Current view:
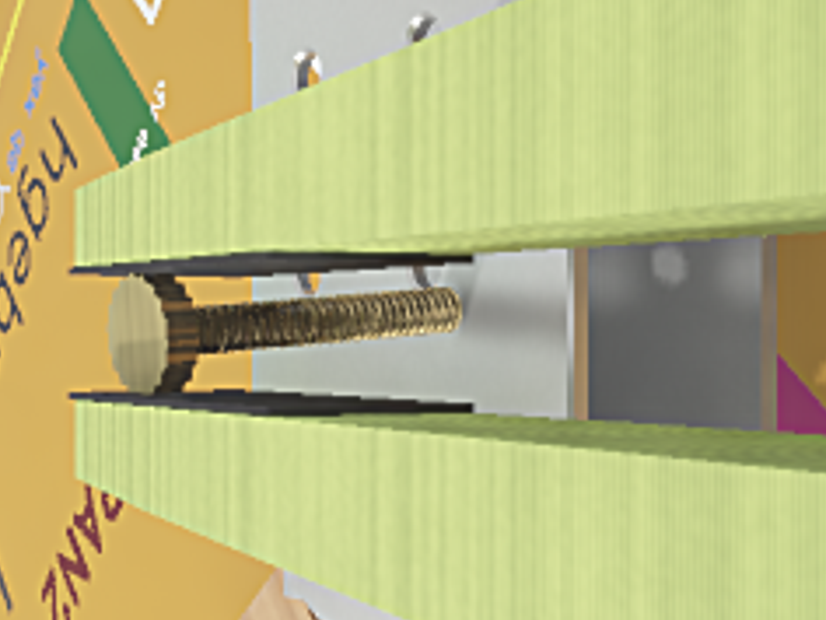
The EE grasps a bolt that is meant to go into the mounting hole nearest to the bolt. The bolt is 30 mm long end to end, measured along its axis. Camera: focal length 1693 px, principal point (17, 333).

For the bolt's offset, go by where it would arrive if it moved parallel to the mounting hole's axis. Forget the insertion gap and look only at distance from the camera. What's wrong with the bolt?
Too close to the camera.

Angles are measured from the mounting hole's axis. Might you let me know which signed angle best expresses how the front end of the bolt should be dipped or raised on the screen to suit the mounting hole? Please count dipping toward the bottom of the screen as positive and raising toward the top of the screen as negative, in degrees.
+4°

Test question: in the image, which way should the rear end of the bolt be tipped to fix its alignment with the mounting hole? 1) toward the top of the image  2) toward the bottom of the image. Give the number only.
1

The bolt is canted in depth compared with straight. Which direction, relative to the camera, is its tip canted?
Away from the camera

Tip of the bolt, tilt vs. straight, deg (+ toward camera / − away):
-3°

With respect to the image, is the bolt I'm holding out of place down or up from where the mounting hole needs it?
down

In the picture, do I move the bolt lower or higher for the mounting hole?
Move it higher in the picture.
